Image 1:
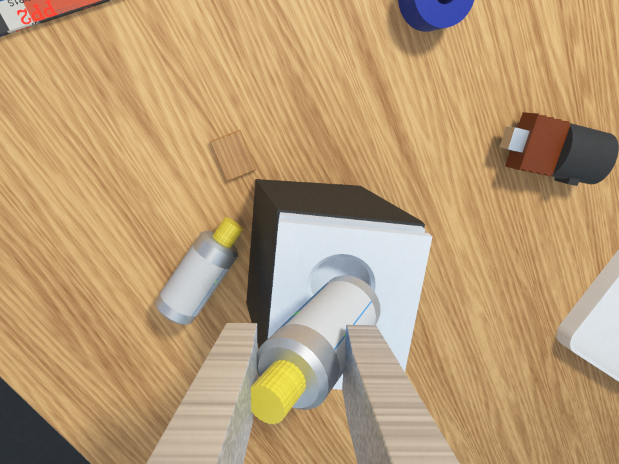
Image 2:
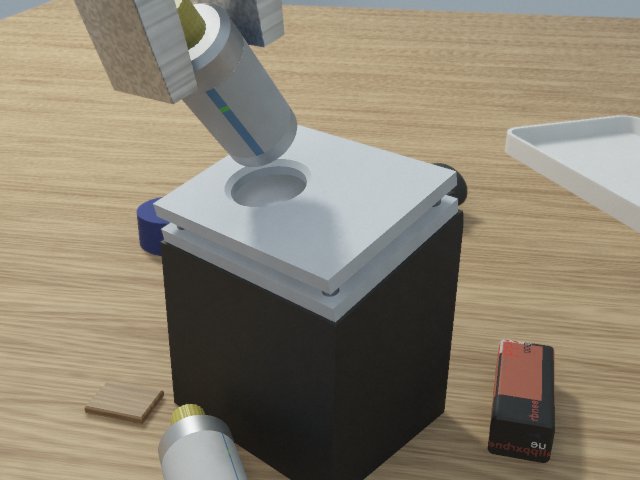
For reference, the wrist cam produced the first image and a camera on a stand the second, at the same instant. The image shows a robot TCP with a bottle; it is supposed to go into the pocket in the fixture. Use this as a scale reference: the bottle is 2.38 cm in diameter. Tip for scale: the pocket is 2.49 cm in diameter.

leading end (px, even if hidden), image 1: (352, 302)
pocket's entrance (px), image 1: (341, 286)
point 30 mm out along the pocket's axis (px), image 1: (349, 321)
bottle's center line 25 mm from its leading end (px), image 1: (324, 335)
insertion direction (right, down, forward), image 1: [-0.03, -0.30, 0.95]
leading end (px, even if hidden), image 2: (264, 137)
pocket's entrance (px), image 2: (267, 181)
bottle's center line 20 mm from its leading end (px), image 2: (236, 100)
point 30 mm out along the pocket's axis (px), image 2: (250, 97)
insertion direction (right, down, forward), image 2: [0.14, 0.80, 0.59]
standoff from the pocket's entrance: 14.8 mm
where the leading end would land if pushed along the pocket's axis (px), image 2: (272, 177)
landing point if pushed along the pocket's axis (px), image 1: (347, 286)
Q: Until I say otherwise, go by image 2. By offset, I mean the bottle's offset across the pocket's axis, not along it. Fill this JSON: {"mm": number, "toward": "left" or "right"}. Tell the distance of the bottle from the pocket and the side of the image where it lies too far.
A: {"mm": 1.8, "toward": "right"}
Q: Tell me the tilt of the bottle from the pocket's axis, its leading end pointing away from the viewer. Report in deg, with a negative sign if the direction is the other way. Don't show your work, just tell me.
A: +23
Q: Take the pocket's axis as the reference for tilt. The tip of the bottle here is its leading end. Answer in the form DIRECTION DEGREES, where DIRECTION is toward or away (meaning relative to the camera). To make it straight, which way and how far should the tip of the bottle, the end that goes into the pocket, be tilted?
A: toward 23
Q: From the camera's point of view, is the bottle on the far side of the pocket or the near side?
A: The far side
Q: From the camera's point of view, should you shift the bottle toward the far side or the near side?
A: The near side
